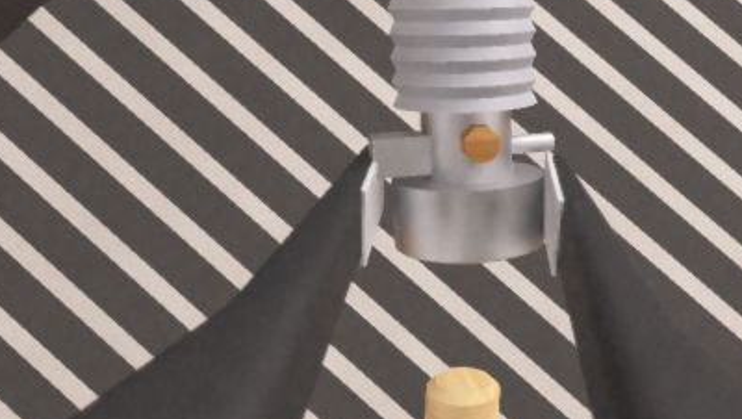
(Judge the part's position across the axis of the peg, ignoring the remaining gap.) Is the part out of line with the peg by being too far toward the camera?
No
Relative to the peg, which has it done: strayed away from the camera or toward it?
away
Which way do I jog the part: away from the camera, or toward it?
toward
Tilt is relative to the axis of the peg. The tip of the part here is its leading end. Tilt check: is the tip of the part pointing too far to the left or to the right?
right
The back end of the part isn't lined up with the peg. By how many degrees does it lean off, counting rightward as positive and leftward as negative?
-5°
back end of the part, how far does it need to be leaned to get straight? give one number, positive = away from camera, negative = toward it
-2°
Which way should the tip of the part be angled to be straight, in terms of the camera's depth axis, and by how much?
Away from the camera, 2°
